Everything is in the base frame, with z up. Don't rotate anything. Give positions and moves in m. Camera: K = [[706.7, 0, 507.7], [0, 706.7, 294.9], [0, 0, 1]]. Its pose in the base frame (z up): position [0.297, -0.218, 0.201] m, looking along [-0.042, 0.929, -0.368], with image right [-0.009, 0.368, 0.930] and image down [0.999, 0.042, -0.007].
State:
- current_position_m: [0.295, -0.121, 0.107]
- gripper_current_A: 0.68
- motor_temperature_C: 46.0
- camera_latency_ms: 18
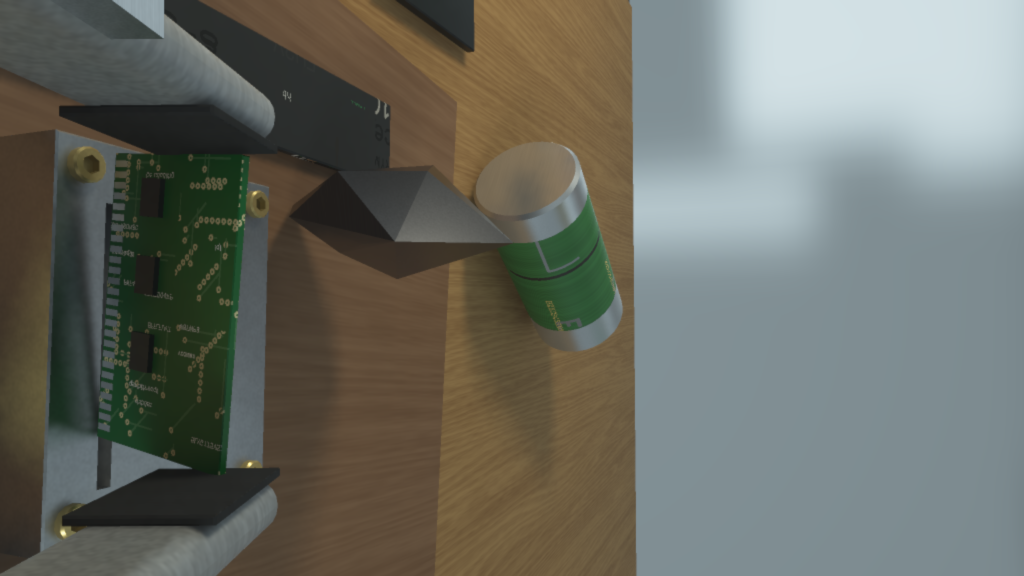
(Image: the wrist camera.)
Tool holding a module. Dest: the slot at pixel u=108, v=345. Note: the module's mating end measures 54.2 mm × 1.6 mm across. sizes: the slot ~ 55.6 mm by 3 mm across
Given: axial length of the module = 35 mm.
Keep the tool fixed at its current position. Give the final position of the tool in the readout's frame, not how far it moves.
[0.295, -0.121, 0.107]
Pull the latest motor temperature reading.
46.0 C
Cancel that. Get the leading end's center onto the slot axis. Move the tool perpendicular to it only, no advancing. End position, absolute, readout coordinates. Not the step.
[0.305, -0.118, 0.107]
